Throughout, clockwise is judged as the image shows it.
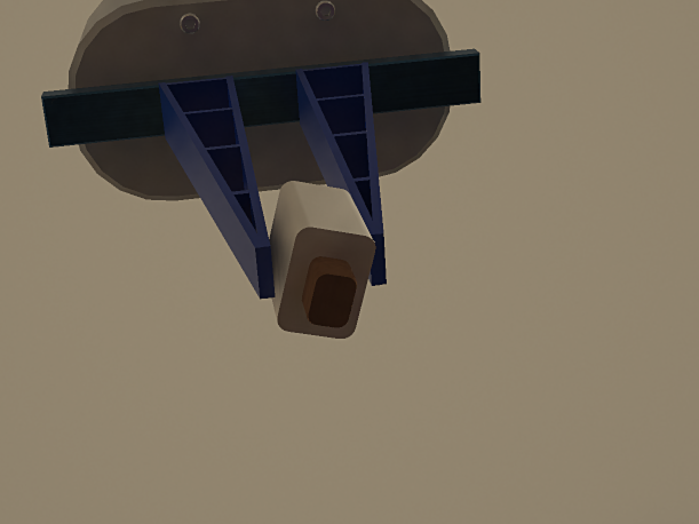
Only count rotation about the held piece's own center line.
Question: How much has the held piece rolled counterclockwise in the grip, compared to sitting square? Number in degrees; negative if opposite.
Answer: -17
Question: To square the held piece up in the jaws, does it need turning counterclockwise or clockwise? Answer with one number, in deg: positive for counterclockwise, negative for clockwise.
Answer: 17
